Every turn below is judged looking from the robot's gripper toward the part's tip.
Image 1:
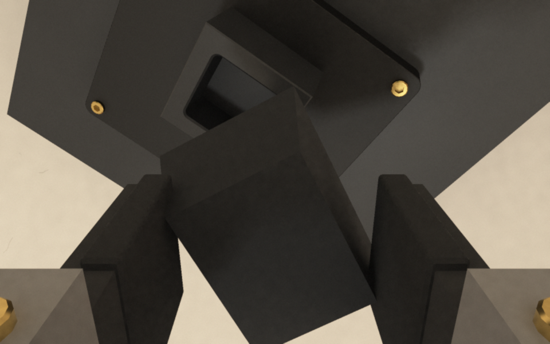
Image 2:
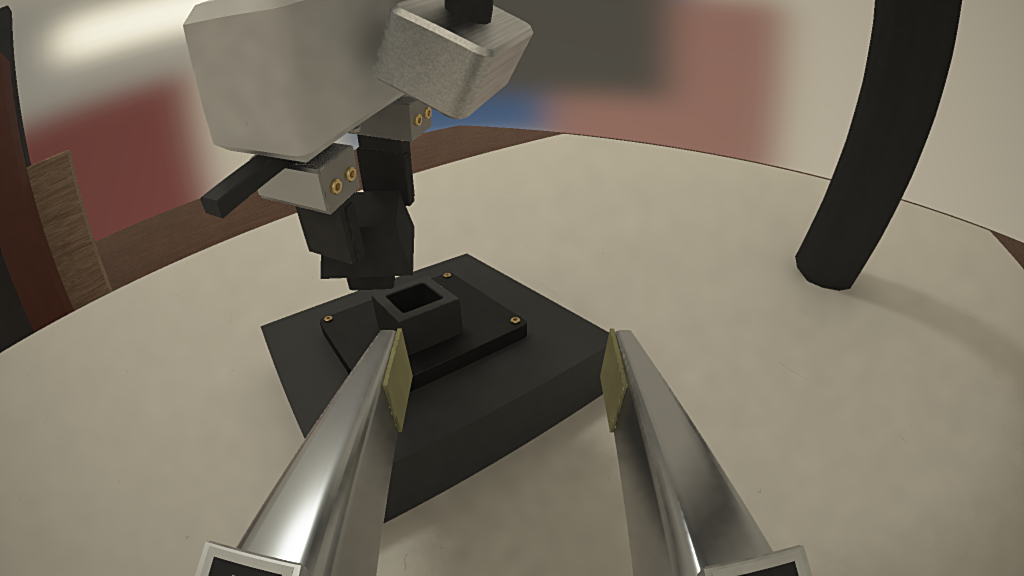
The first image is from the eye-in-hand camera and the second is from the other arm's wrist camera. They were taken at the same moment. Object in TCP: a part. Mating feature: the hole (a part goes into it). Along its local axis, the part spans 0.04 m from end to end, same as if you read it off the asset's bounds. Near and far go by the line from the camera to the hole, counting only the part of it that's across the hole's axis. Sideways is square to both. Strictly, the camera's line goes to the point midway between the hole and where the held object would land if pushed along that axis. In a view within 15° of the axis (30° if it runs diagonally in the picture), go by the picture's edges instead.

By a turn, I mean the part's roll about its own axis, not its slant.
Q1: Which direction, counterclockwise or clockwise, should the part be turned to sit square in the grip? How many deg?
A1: clockwise, 27.1°
